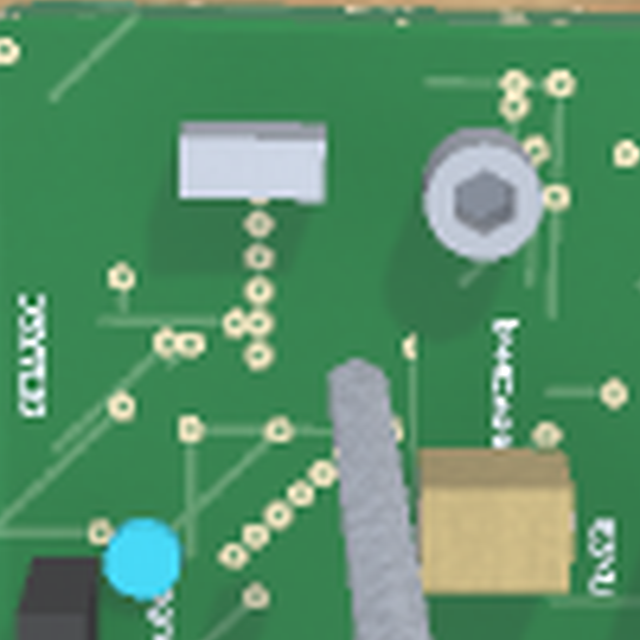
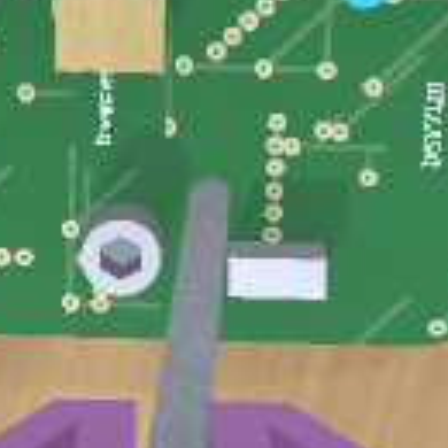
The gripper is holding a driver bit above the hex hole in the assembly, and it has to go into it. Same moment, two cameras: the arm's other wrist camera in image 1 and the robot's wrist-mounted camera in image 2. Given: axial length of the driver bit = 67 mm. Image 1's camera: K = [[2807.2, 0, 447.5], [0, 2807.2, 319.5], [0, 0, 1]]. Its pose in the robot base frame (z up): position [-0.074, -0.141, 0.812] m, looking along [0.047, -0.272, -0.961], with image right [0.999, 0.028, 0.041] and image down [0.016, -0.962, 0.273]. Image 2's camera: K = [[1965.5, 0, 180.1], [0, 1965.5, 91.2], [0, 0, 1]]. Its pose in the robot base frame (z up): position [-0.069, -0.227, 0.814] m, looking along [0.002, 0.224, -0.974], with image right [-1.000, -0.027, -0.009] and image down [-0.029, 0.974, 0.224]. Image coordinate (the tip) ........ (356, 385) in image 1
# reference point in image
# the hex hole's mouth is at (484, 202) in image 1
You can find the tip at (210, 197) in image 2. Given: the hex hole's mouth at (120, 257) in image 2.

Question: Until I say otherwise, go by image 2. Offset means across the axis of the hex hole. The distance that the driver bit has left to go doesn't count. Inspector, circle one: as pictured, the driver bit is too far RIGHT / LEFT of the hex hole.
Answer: Right
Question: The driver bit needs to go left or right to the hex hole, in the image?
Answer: Left
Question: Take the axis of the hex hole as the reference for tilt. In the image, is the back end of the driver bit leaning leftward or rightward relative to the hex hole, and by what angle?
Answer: Leftward, 2°
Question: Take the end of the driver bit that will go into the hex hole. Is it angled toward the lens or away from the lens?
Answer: Away from the lens
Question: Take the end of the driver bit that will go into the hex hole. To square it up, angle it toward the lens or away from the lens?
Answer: Toward the lens
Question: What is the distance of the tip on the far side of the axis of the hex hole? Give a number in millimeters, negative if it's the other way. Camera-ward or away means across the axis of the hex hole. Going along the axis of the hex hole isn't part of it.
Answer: -8.2
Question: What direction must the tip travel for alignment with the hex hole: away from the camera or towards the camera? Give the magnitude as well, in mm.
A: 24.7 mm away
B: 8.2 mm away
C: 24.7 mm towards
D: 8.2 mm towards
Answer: B
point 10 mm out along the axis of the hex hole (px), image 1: (494, 247)
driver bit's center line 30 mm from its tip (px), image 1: (389, 616)
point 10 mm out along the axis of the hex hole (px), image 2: (115, 297)
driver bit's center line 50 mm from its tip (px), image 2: (180, 430)
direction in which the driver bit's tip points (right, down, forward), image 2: [0.05, -0.19, 0.98]
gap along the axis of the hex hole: 8.9 mm
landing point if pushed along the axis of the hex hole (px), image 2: (209, 166)
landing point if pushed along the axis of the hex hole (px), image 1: (355, 338)
